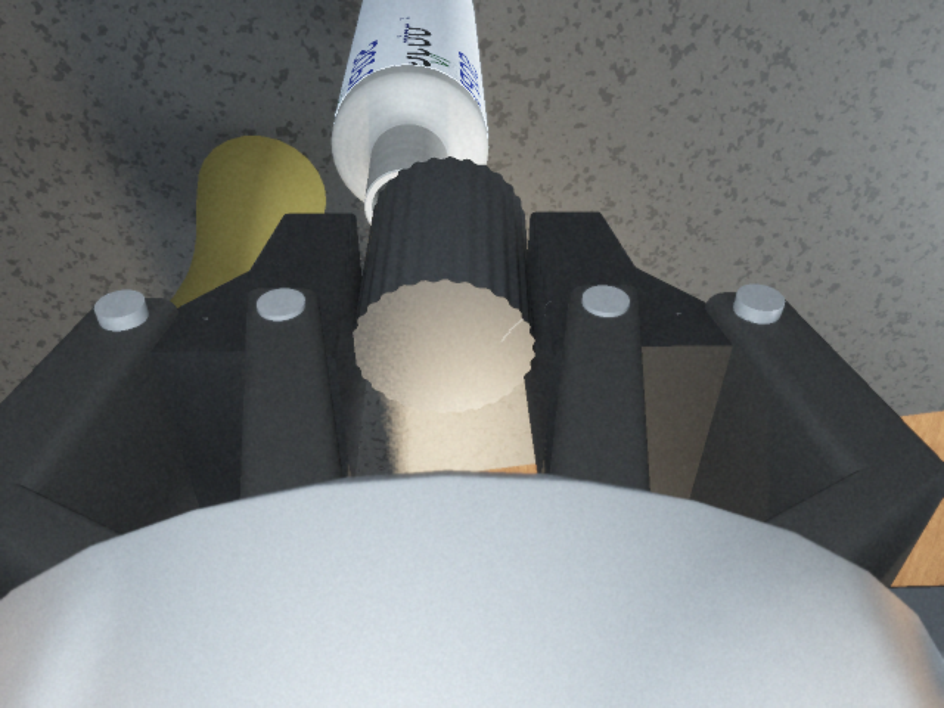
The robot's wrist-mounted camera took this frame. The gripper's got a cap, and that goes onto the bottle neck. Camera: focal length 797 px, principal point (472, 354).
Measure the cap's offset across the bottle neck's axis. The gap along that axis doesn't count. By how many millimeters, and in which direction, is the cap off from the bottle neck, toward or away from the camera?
7.0 mm toward the camera
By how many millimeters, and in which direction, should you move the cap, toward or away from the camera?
7.0 mm away from the camera
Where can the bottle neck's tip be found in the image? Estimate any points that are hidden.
(406, 208)
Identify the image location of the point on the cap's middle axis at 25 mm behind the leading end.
(443, 348)
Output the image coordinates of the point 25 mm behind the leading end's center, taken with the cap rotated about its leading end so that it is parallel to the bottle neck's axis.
(451, 336)
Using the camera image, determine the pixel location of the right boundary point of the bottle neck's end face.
(449, 210)
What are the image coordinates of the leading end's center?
(449, 224)
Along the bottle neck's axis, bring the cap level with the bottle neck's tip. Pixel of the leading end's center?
(447, 169)
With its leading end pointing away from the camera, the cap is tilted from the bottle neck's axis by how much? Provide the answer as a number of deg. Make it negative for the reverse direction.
-4.2
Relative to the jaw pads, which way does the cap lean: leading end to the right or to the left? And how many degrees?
right, 2.2°
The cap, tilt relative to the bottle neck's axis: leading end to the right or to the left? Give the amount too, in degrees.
right, 2.0°
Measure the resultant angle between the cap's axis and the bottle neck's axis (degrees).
4.7°
